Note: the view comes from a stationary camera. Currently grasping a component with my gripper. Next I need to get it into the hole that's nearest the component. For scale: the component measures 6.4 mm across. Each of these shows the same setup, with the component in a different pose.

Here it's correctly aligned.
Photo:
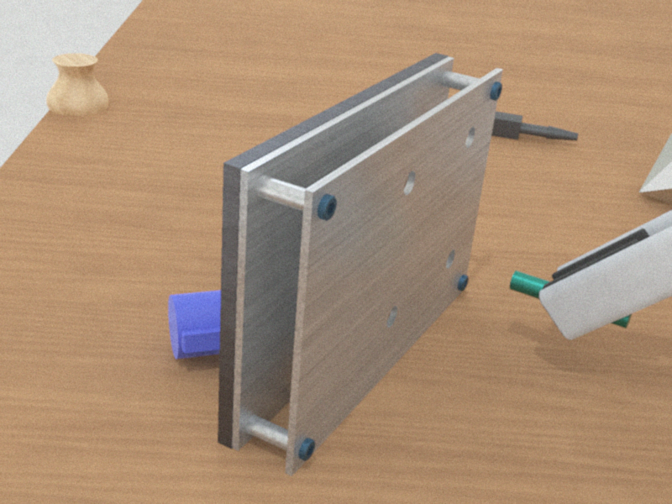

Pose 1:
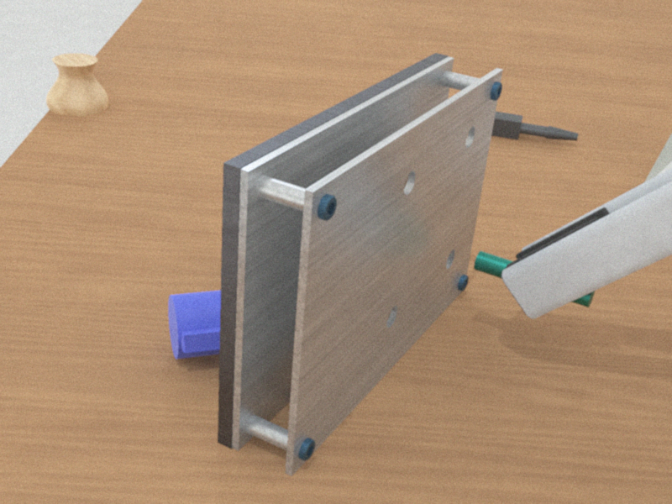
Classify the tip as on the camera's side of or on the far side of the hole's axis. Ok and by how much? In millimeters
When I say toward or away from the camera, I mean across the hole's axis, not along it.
camera's side, 3.6 mm
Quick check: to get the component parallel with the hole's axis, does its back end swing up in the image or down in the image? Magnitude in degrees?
0.0 deg
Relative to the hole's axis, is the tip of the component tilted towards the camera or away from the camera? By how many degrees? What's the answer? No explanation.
0.0 deg
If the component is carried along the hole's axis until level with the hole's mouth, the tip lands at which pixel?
(449, 251)
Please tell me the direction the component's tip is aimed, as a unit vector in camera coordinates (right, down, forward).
[-0.86, -0.30, 0.40]

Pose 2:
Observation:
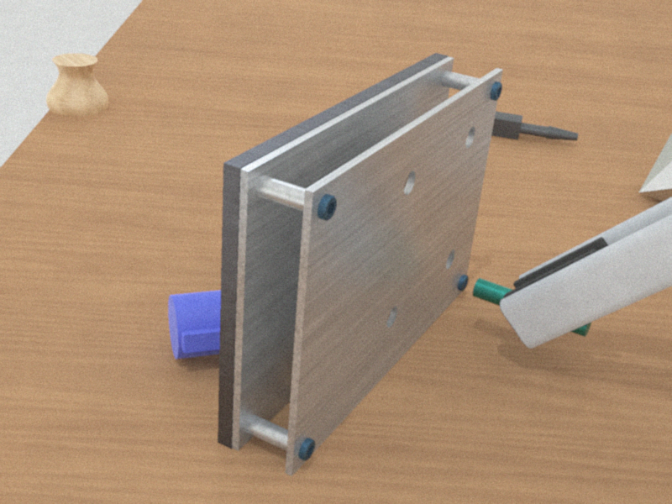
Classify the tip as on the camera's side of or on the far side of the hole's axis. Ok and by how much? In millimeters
camera's side, 0.8 mm
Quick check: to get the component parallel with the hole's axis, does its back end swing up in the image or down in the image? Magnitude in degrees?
up, 0.7 deg
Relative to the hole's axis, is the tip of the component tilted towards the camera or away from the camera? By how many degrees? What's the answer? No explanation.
away, 1.7 deg
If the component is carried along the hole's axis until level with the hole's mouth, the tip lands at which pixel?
(444, 276)
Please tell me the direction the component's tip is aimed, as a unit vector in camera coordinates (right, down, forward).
[-0.85, -0.31, 0.43]

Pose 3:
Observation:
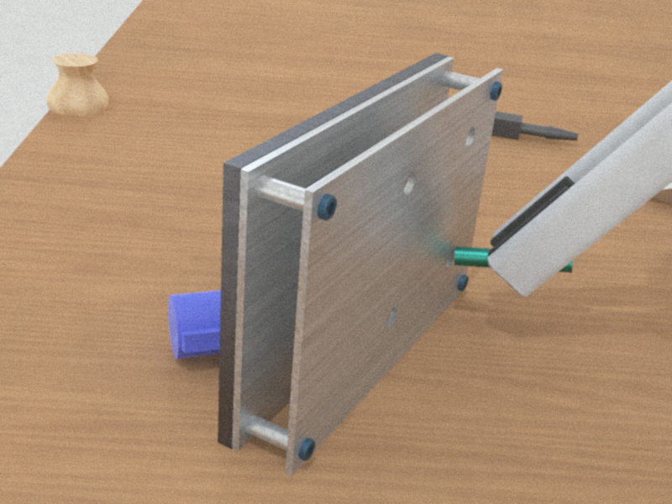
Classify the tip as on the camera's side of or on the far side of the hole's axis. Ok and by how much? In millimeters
far side, 0.4 mm
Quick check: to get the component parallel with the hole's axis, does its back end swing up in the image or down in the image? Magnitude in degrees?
down, 14.9 deg
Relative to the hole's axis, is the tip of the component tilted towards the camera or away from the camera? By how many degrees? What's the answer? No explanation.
towards, 10.4 deg
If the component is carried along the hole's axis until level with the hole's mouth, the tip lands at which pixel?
(452, 254)
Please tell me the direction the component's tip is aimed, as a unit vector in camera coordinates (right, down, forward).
[-0.97, -0.06, 0.23]

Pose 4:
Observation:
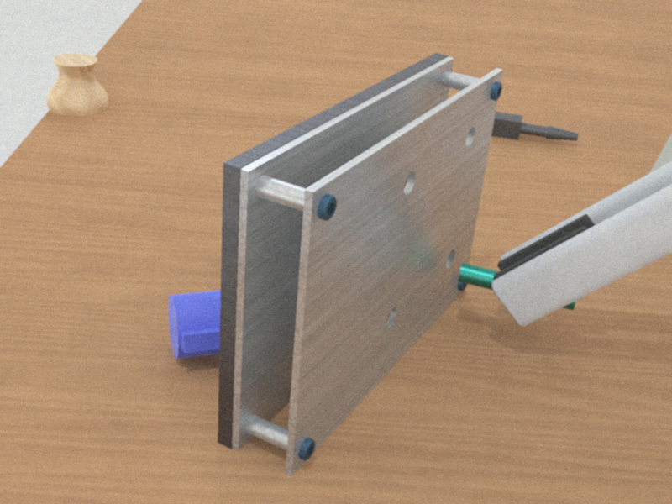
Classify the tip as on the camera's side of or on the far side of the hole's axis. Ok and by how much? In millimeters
camera's side, 1.6 mm
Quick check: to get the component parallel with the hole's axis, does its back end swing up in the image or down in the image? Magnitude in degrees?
down, 4.6 deg
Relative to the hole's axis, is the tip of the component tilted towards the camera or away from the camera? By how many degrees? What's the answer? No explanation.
towards, 11.0 deg
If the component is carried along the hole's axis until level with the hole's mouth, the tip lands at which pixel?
(446, 267)
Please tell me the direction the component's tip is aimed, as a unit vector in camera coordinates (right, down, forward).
[-0.95, -0.24, 0.22]

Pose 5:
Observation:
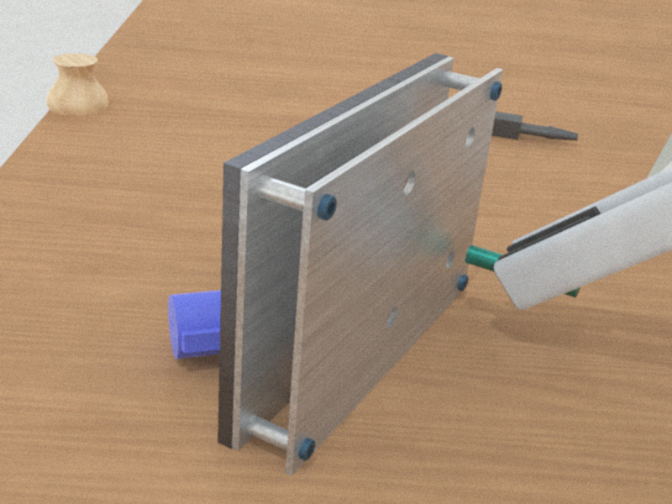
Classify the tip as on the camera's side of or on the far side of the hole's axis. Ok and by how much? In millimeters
far side, 4.9 mm
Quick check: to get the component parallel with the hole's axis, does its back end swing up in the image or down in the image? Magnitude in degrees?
down, 0.7 deg
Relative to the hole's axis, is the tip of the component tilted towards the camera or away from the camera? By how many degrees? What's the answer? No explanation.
towards, 1.4 deg
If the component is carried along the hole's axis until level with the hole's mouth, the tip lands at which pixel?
(458, 250)
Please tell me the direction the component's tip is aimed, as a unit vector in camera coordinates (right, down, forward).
[-0.88, -0.29, 0.38]

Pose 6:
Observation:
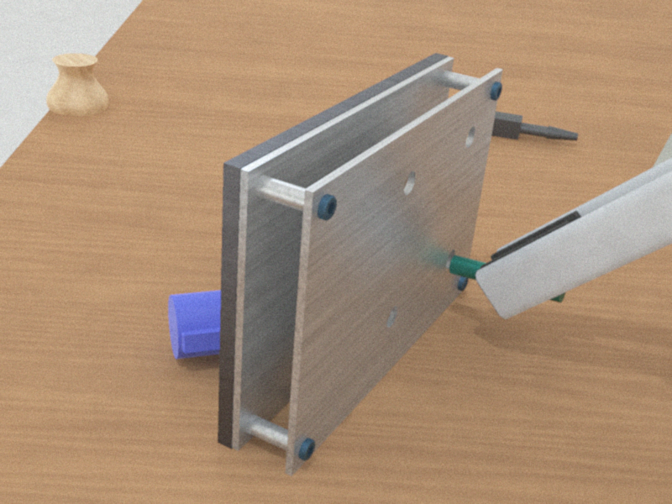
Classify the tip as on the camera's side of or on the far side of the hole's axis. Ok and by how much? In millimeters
far side, 0.9 mm
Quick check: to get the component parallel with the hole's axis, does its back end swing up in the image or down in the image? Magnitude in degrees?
down, 3.7 deg
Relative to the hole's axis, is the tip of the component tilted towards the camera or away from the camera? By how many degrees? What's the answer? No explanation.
away, 4.2 deg
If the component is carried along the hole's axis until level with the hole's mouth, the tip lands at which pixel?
(450, 263)
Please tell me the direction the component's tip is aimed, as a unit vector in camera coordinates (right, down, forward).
[-0.85, -0.23, 0.47]

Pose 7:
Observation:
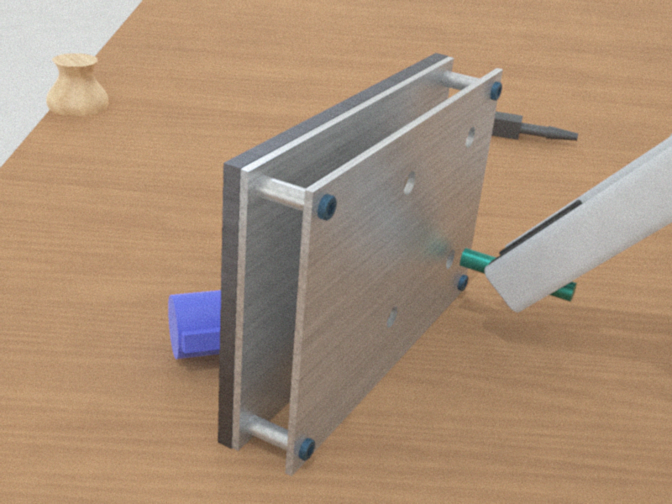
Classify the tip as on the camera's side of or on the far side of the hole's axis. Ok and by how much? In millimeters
far side, 2.9 mm
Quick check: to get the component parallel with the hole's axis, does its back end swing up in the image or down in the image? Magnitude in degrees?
down, 0.4 deg
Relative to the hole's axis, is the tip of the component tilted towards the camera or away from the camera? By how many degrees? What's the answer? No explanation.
towards, 2.8 deg
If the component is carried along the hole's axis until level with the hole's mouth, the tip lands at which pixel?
(454, 254)
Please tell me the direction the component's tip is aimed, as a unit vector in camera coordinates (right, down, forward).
[-0.88, -0.30, 0.36]
